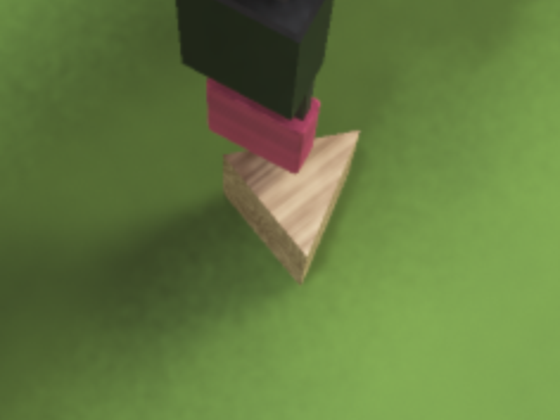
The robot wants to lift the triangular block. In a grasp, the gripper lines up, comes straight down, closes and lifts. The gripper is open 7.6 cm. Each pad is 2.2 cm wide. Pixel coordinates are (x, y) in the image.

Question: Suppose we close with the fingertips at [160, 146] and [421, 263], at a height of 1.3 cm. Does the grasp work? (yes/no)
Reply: yes
